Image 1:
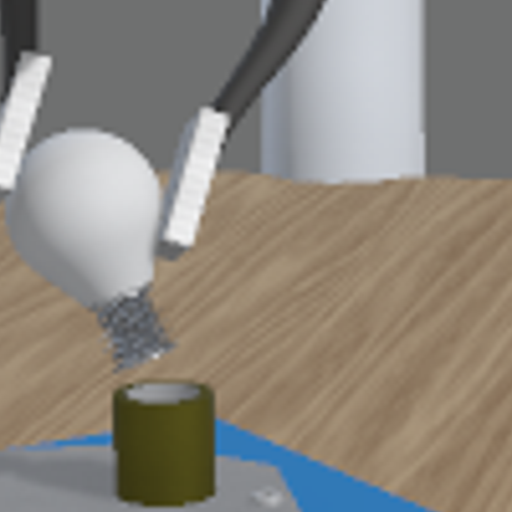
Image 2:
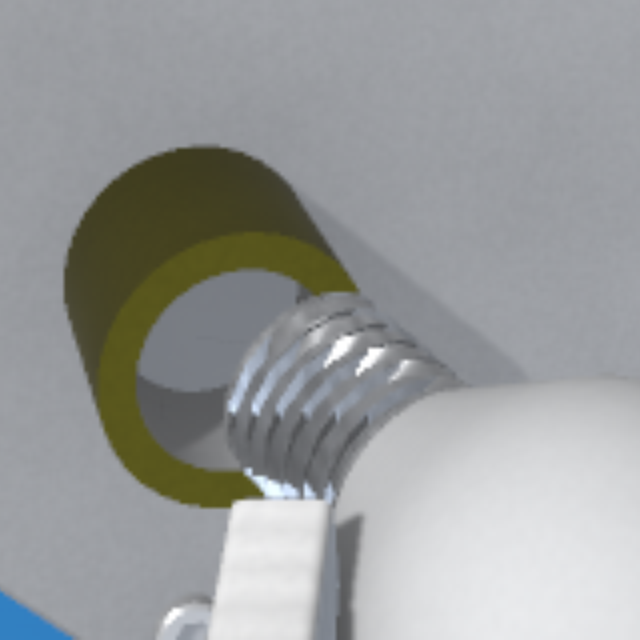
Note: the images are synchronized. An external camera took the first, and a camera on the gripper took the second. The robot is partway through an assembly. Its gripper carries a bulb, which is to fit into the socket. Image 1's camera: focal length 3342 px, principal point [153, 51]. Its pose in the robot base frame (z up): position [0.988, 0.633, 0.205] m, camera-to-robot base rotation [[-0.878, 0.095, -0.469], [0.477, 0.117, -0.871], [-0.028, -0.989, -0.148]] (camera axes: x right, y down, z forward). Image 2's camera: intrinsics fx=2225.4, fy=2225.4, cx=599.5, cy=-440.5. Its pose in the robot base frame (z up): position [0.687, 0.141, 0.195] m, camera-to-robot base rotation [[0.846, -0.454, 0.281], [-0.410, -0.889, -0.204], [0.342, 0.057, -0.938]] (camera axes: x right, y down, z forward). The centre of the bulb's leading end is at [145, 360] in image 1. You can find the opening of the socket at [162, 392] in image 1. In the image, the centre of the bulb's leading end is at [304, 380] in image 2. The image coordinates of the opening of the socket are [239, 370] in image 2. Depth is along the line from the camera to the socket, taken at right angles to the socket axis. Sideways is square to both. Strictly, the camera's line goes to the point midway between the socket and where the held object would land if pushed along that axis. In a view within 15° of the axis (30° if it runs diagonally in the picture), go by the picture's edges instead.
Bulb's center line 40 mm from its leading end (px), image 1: [68, 172]
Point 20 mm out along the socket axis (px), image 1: [160, 293]
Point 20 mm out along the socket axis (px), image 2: [299, 496]
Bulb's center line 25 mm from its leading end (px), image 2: [526, 588]
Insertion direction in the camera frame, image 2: [-0.34, -0.06, 0.94]
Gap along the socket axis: 0.7 cm
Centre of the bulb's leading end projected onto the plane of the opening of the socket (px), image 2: [283, 341]
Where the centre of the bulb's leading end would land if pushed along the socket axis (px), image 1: [146, 395]
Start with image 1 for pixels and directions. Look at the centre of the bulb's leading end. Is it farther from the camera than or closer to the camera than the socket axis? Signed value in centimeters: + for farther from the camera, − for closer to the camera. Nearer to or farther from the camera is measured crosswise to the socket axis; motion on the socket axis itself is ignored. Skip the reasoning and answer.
-0.2
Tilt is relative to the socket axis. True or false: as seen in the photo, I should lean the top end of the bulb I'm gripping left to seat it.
False
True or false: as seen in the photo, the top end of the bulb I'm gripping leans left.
True
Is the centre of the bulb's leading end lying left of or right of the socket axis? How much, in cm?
Left, 0.3 cm
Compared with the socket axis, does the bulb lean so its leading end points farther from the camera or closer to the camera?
Closer
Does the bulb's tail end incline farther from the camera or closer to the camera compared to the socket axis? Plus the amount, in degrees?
Farther, 11°
